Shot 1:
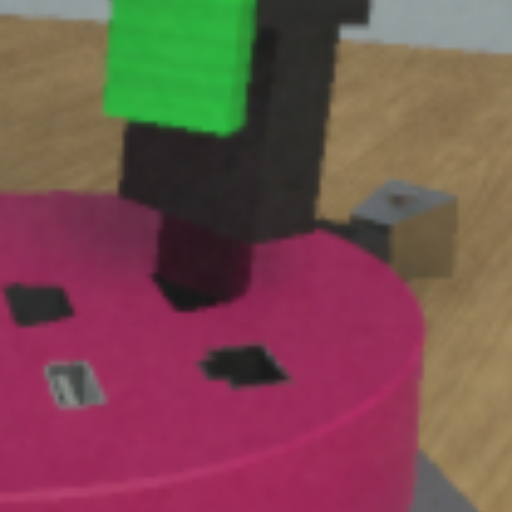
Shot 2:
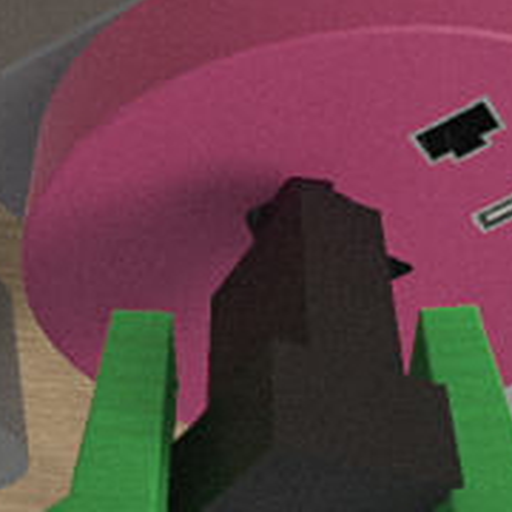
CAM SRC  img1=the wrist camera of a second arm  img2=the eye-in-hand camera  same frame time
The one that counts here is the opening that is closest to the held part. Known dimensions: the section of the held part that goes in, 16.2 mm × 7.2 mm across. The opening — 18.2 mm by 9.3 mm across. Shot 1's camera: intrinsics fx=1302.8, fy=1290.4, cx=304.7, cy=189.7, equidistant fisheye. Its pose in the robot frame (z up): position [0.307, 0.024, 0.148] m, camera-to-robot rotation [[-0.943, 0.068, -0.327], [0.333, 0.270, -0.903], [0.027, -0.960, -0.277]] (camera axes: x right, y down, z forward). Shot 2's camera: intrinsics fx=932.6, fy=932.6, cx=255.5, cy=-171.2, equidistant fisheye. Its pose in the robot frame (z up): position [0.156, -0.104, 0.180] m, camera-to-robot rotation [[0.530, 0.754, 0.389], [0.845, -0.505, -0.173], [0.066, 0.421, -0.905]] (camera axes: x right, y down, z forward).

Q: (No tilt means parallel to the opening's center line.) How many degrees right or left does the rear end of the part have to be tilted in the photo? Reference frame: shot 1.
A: 6° left.
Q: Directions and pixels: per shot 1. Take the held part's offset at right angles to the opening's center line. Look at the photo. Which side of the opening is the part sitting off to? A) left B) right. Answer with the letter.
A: B
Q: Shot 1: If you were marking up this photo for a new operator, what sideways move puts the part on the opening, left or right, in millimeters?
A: Left, 2.3 mm
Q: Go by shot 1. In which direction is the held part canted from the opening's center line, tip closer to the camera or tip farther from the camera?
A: closer
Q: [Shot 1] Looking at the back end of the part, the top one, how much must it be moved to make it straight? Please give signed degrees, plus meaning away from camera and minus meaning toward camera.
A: -2°
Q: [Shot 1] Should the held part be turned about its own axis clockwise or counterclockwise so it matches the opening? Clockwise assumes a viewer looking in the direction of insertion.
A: clockwise
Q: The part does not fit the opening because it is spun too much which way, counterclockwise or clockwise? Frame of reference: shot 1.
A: counterclockwise
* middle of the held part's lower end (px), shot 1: (205, 285)
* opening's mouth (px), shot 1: (190, 289)
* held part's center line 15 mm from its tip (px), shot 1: (216, 190)
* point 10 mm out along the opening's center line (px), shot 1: (190, 227)
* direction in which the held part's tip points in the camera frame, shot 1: [-0.12, 0.97, 0.23]
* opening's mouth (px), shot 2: (292, 211)
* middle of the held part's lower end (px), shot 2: (290, 206)
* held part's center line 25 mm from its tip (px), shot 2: (295, 325)
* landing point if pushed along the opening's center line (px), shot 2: (290, 202)
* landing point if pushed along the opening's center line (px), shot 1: (205, 290)
